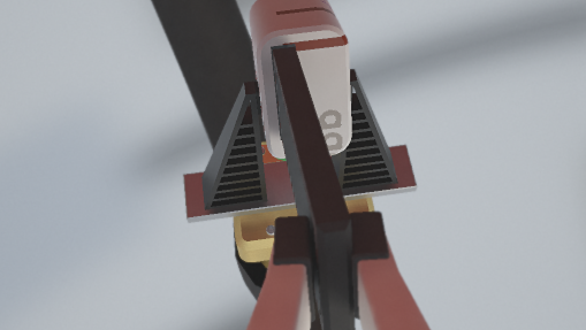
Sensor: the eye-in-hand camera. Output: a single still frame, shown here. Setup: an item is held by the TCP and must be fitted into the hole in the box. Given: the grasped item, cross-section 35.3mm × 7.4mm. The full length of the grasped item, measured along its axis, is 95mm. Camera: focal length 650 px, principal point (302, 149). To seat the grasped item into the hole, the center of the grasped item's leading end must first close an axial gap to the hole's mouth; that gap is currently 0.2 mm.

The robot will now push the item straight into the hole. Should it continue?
Yes. It's lined up and straight, so slide it straight in.
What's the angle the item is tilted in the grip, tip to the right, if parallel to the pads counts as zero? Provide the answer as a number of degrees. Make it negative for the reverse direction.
-7
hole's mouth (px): (287, 93)
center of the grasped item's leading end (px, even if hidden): (287, 94)
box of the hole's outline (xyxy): [270, 43, 303, 140]
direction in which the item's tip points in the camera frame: [-0.14, -0.52, 0.84]
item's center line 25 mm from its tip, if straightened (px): (297, 130)
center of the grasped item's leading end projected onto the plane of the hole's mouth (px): (287, 93)
